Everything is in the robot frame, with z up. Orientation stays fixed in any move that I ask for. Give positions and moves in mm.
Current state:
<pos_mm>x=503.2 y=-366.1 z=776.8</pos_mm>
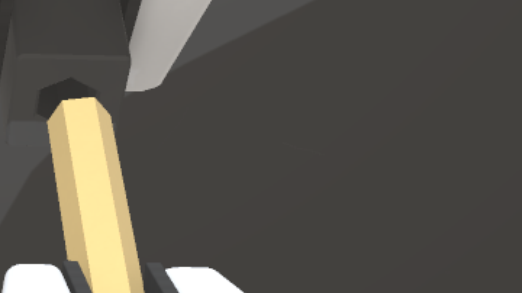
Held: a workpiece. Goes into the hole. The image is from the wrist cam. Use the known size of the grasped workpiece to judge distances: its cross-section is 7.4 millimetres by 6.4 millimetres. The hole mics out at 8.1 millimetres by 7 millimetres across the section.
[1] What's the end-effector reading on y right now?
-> -366.1 mm
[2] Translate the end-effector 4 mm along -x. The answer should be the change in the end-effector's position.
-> x=-4.0 y=0.0 z=0.0
